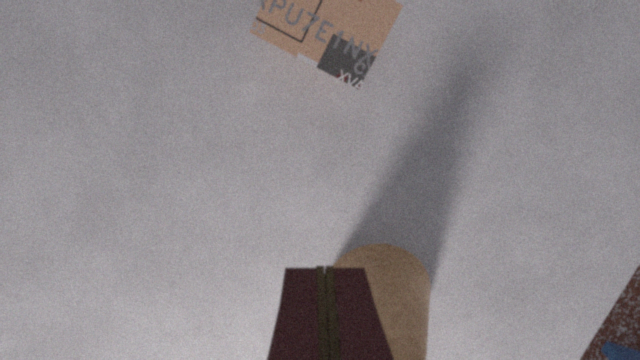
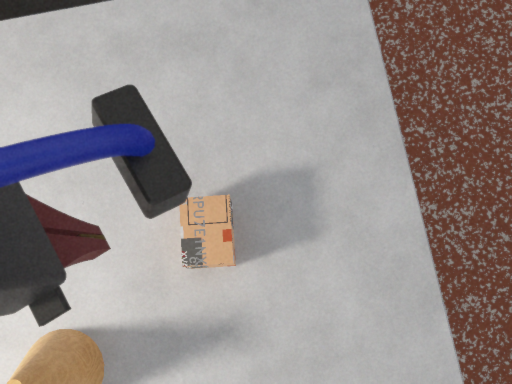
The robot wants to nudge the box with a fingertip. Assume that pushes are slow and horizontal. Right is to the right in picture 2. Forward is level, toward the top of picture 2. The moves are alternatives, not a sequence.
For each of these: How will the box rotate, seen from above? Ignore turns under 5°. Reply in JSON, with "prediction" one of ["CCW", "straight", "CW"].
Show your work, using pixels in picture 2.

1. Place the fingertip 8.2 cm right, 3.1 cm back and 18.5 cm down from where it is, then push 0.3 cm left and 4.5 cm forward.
Center of mass: (208, 233)
Path: (236, 293) to (232, 246)
Looking along the push, its line passes 2.2 cm right of the center of mass.
Pushing on the right turns it counterclockwise.
Answer: {"prediction": "CCW"}

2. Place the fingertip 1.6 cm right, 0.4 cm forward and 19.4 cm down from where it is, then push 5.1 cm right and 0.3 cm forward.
Center of mass: (208, 233)
Path: (168, 257) to (221, 254)
Looking along the push, its line passes 2.0 cm right of the center of mass.
Pushing on the right turns it counterclockwise.
Answer: {"prediction": "CCW"}

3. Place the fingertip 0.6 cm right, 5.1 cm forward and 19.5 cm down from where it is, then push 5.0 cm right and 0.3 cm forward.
Center of mass: (208, 233)
Path: (160, 210) to (210, 206)
Looking along the push, its line passes 2.8 cm left of the center of mass.
Pushing on the left turns it clockwise.
Answer: {"prediction": "CW"}

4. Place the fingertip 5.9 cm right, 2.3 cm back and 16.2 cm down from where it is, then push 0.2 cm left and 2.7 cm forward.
Center of mass: (208, 233)
Path: (209, 284) to (208, 255)
The line of the push goes through the center of mass.
That leaves almost no lever to turn it.
Answer: {"prediction": "straight"}

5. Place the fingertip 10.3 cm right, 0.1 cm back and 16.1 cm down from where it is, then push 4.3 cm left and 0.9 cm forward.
Center of mass: (208, 233)
Path: (256, 260) to (210, 250)
Looking along the push, its line passes 1.7 cm left of the center of mass.
Pushing on the left turns it clockwise.
Answer: {"prediction": "CW"}
